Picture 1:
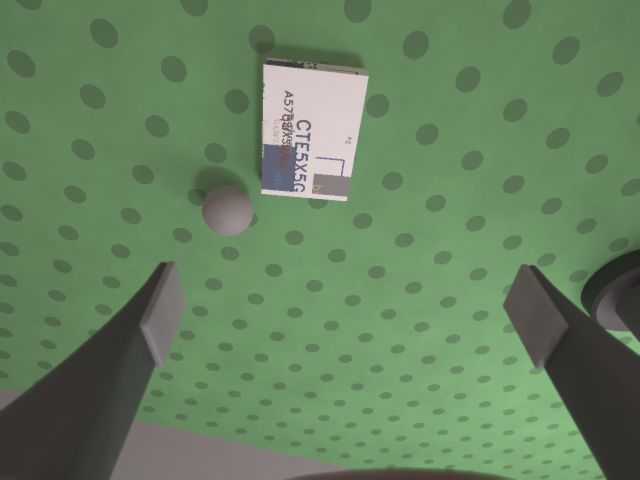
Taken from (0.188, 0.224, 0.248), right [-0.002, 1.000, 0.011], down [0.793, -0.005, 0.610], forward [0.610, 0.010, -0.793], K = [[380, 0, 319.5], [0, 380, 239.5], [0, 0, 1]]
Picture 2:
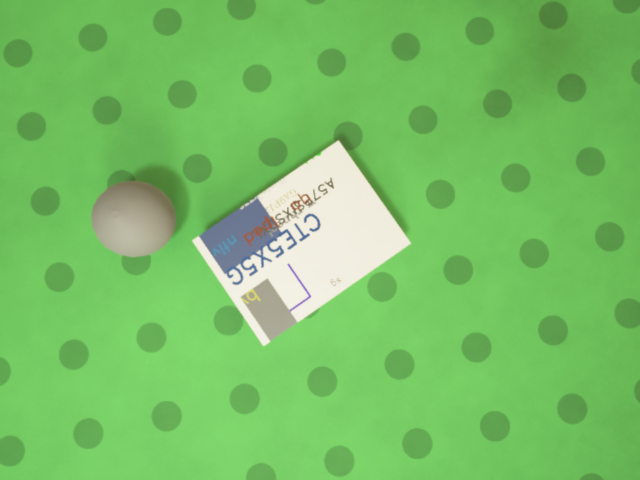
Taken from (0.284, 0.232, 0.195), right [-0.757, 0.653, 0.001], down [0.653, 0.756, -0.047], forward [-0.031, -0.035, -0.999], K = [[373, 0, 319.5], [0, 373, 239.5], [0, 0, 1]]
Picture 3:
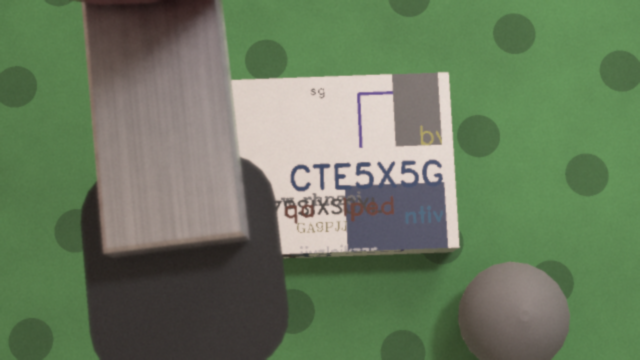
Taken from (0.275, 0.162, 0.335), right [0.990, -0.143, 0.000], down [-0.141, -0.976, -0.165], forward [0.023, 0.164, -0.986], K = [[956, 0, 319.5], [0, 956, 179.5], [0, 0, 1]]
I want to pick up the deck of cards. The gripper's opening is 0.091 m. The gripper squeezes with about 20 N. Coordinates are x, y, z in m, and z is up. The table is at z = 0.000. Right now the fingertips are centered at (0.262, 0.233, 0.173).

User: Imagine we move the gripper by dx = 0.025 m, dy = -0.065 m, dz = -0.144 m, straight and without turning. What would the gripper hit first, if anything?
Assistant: Nothing

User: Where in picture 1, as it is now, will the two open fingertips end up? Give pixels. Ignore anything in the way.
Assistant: (148, 148) and (297, 150)

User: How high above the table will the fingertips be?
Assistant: 0.029 m

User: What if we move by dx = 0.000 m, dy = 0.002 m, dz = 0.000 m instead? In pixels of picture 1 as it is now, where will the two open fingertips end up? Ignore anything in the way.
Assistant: (189, 281) and (518, 284)

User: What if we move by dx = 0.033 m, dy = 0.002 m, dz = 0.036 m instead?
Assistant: (179, 477) and (535, 476)
